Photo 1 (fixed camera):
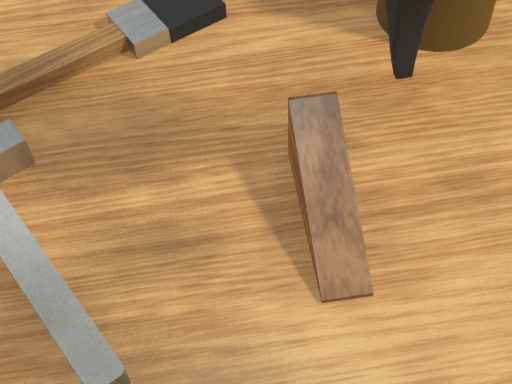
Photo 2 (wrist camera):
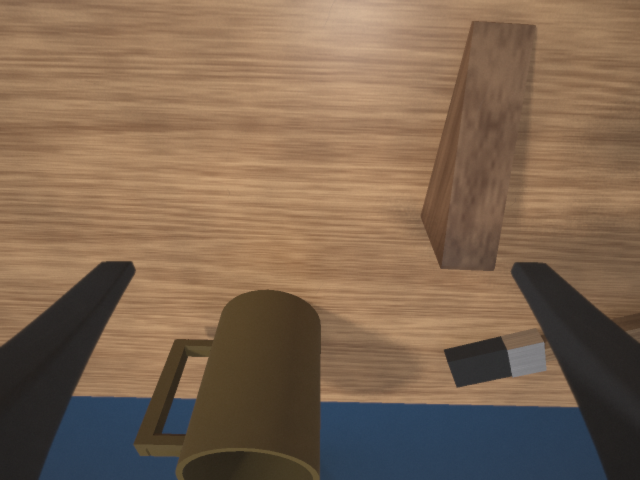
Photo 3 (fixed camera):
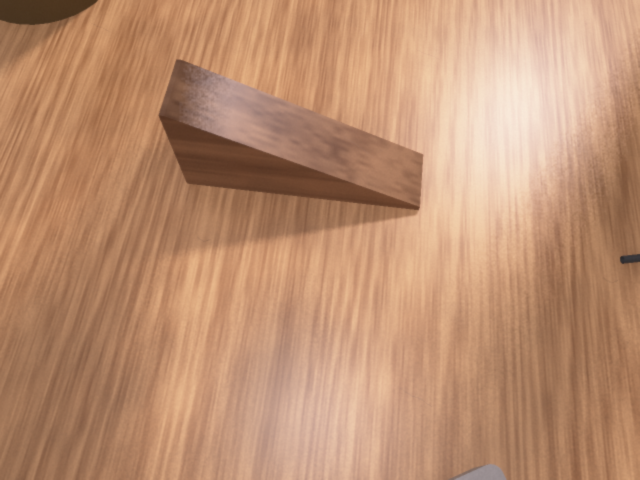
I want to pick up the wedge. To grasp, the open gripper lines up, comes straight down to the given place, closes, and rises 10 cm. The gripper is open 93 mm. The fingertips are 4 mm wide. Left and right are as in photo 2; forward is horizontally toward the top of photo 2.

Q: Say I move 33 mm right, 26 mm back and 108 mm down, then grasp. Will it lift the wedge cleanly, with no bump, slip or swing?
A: No.

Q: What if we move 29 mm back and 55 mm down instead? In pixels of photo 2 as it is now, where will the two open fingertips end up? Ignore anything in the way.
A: [210, 230] and [435, 231]

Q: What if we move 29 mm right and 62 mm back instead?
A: [273, 398] and [539, 400]

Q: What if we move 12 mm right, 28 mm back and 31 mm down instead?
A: [226, 267] and [484, 268]
